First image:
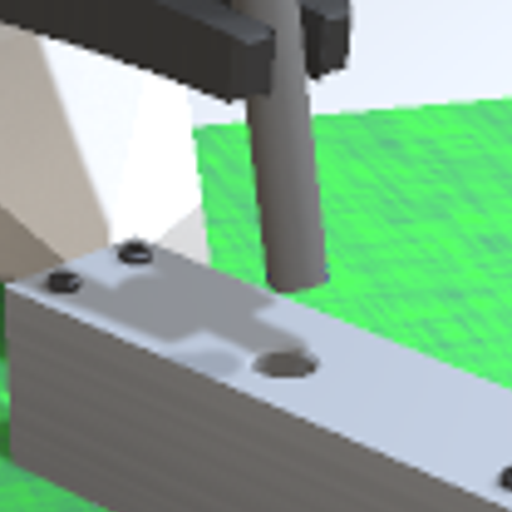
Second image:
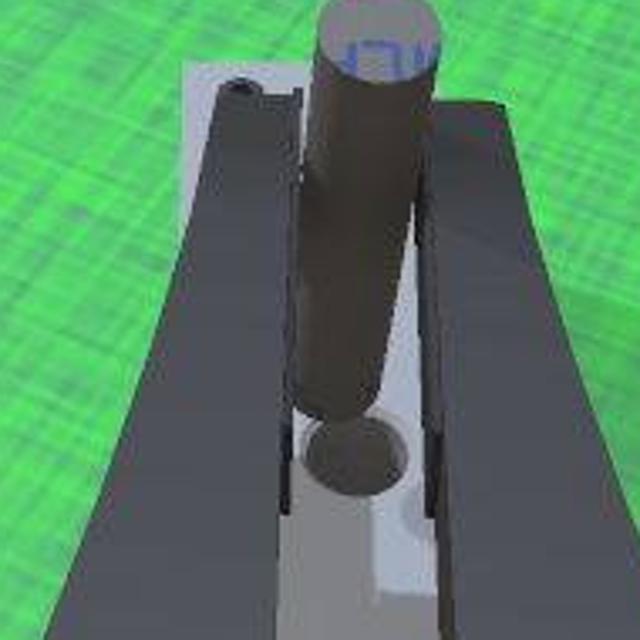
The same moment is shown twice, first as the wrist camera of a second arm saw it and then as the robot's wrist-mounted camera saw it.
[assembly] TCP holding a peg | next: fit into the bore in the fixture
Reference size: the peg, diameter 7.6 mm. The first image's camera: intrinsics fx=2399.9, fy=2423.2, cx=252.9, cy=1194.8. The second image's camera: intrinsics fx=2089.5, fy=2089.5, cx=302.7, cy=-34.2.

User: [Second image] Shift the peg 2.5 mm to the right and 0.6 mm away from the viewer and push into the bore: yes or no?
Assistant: No. Tilt the peg's upper end 2° to the left and 11° away from the viewer, pivoting on its leading end. Then make that move, and push it straight in.
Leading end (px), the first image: (298, 282)
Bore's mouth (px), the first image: (283, 362)
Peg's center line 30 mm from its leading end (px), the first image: (266, 14)
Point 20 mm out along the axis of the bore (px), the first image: (289, 197)
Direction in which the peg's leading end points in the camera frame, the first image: [0.13, 0.80, 0.59]
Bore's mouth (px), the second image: (358, 449)
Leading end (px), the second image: (330, 377)
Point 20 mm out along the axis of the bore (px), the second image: (370, 275)
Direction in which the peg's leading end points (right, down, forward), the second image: [-0.06, 0.64, 0.76]
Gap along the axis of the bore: 9.1 mm
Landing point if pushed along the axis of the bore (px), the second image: (326, 453)
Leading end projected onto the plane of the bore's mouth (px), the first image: (295, 355)
